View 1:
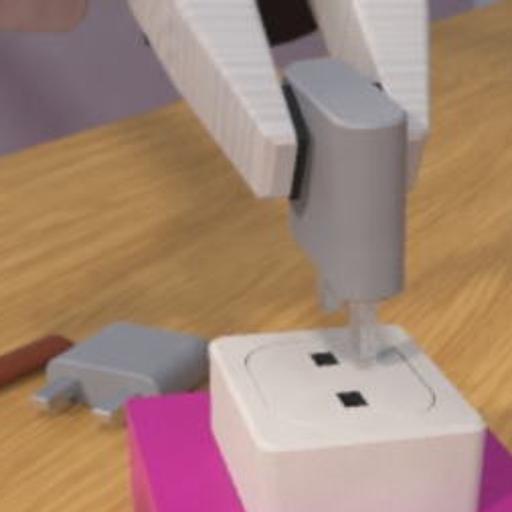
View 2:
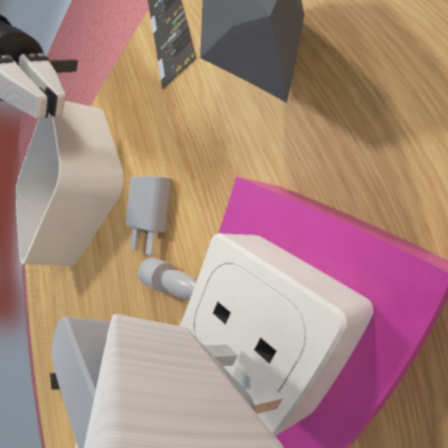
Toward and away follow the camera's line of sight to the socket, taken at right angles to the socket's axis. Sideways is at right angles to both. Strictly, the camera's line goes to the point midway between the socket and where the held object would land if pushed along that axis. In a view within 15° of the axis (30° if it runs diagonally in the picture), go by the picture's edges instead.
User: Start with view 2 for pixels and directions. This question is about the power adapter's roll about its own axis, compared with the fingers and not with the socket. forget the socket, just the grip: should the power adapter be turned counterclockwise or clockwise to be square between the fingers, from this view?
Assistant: clockwise
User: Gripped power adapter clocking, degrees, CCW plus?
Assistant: +4.6°
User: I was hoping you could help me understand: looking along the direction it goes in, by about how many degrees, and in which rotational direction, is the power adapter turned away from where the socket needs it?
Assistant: 4.3° counterclockwise
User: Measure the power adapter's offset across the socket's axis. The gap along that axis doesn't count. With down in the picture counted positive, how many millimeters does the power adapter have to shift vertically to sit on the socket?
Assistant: -14.4 mm
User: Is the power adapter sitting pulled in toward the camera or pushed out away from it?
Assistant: Pulled in toward the camera, 4.5 mm.
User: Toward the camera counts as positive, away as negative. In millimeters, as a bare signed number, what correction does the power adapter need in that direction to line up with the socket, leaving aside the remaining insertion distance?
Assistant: -4.5
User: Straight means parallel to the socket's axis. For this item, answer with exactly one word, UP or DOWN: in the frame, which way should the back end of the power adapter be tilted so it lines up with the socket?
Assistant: DOWN
